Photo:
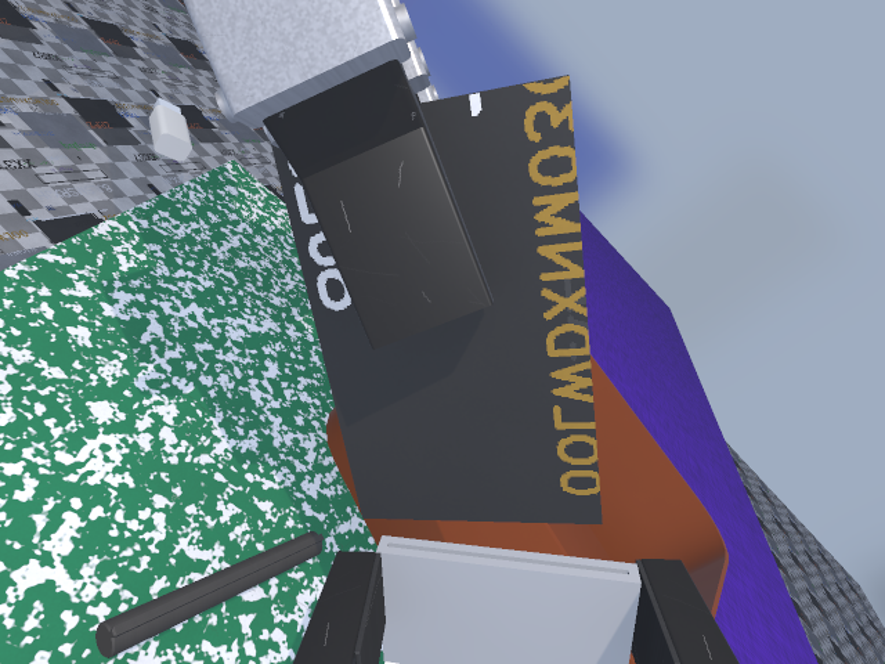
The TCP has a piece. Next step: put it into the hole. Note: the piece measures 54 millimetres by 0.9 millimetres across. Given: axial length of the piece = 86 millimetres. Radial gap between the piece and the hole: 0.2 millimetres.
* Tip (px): x=475, y=520
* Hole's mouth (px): x=504, y=558
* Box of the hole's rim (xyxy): [391, 543, 624, 573]
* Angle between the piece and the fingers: 18.0°
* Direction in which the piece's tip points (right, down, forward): [0.15, 0.94, 0.32]
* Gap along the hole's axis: 9.9 mm
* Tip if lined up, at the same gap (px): x=505, y=523
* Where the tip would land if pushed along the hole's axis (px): x=475, y=555
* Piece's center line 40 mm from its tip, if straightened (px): x=477, y=355
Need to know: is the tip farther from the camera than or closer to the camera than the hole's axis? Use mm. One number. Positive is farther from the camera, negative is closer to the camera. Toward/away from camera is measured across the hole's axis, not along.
0.2
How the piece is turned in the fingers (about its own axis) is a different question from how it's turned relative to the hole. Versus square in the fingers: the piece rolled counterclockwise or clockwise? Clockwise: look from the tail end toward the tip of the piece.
Clockwise
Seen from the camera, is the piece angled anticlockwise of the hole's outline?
No
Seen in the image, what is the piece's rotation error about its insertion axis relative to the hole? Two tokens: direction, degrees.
clockwise 3.4
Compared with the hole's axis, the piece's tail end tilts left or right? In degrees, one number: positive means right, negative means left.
-8.3
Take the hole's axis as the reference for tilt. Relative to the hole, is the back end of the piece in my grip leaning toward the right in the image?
No
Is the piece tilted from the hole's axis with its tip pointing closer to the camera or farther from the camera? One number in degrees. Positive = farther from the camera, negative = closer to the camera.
-1.7
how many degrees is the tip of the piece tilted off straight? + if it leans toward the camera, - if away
+1.7°
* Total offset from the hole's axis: 6.5 mm
